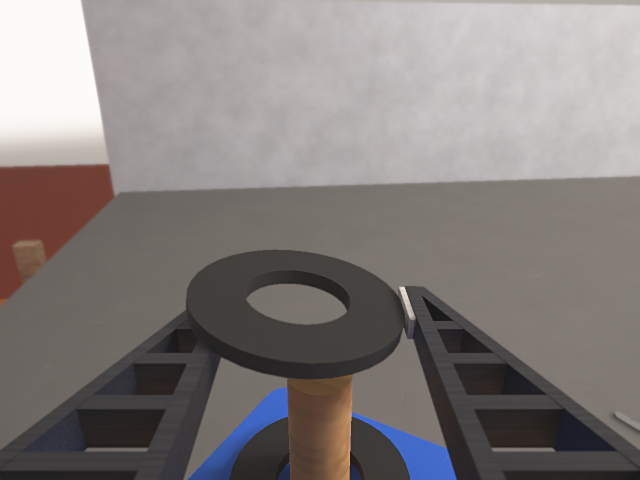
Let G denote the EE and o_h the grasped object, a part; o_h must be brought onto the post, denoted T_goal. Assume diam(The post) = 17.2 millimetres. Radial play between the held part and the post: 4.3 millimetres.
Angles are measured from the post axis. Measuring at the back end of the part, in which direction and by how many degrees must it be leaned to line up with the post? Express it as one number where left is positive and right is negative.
+7°
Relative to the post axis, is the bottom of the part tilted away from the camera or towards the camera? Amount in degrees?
0 degrees
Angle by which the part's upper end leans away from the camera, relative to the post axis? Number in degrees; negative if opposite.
0
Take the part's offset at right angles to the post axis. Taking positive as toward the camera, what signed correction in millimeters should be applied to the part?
+1 mm
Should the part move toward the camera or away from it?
toward
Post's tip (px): [319, 372]
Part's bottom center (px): [296, 308]
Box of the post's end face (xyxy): [286, 352, 352, 395]
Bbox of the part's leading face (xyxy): [186, 262, 401, 380]
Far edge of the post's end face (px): [318, 352]
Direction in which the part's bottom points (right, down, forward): [-0.13, 0.92, 0.38]
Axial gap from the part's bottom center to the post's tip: 18 mm
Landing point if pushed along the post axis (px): [297, 369]
